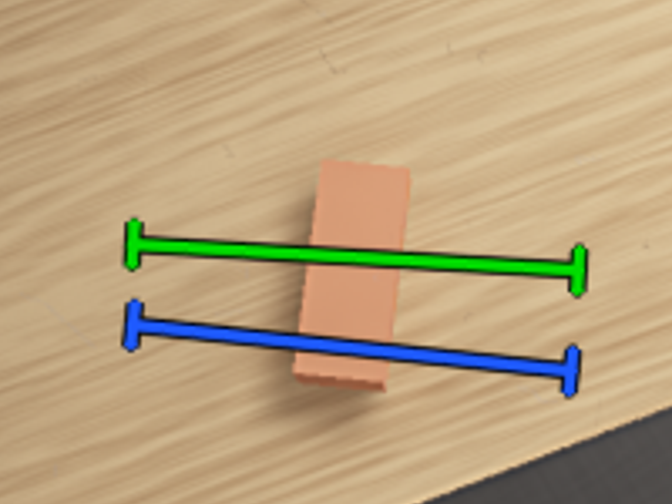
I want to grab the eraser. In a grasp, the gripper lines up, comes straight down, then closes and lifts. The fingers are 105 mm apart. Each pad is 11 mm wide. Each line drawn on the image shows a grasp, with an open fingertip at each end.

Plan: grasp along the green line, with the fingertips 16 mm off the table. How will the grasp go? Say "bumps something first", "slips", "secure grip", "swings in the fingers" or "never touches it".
never touches it
